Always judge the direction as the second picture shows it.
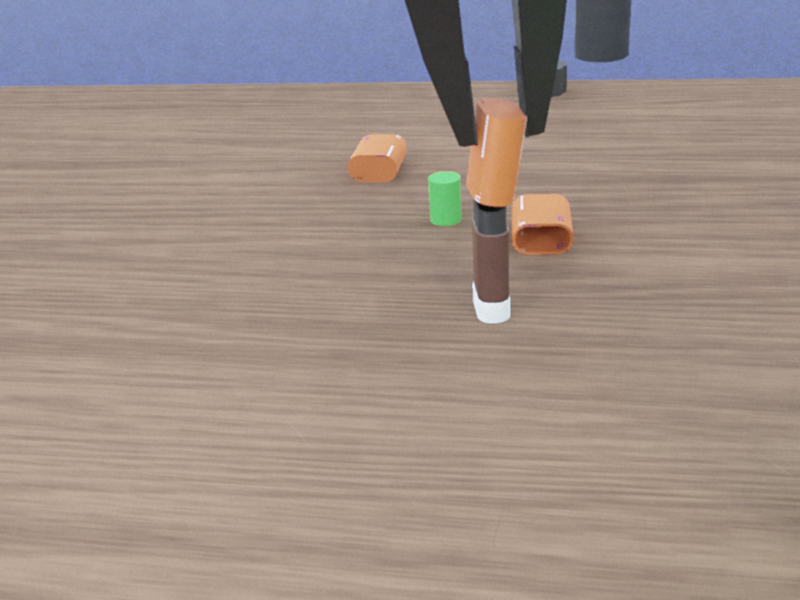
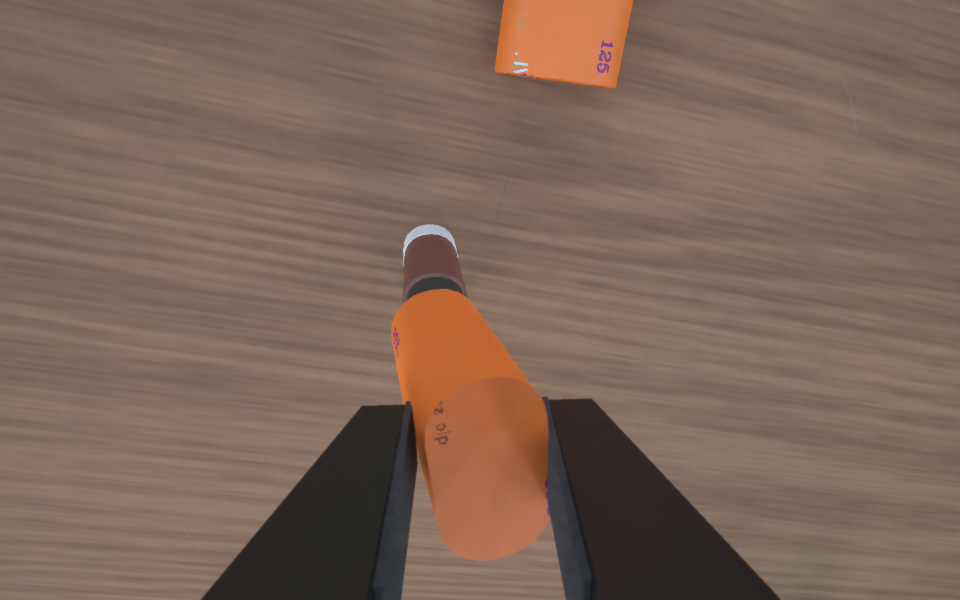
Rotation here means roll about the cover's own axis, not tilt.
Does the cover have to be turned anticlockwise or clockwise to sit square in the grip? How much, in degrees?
clockwise, 5 degrees
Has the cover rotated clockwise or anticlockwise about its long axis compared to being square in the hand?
anticlockwise
